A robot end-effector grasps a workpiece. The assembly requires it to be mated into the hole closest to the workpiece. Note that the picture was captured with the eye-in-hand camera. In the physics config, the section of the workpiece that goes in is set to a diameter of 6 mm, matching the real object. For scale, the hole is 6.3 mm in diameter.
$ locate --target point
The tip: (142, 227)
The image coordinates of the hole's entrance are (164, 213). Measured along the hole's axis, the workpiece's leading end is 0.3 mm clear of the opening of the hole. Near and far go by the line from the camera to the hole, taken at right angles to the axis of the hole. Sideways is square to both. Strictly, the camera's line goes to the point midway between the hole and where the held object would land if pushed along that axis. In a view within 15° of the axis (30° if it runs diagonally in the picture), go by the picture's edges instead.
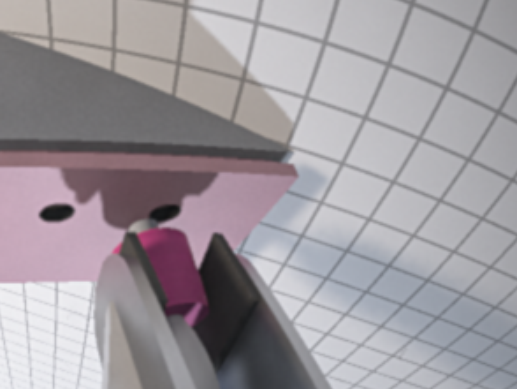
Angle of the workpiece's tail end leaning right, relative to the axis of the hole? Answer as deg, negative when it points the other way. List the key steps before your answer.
Tip at (142, 227)
20 mm back along its center line: (168, 322)
If it were straight, that would be at (162, 324)
The difference has a component of 6.0 px right
At about 5.47 px/mm, that's 6.0 / 5.47 = 1.1 mm
Its tail end leans asin(1.1 / 20) = 3° that way, so its tip points left
So: 3

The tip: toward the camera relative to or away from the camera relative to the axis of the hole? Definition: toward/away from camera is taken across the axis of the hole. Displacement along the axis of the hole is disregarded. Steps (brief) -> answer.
Tip at (142, 227), hole at (164, 213)
Gap along the axis ≈ 0.3 mm
Pushed straight in, it lands at (142, 226)
Its miss has a component of 6.5 px away from the camera
Scale that way ≈ 2.5 px/mm
Offset = 6.5 / 2.5 = 2.6 mm
So: Away
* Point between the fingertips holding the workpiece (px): (159, 274)
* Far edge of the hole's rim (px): (166, 221)
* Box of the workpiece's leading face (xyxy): [128, 218, 157, 235]
